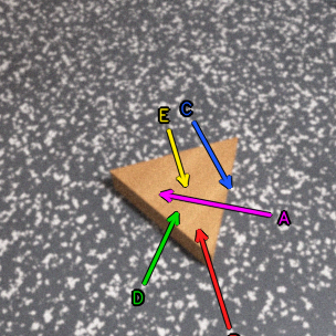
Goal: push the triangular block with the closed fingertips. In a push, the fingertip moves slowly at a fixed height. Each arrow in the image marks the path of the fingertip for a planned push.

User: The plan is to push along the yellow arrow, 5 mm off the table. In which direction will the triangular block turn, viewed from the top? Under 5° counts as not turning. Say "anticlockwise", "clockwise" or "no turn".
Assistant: no turn
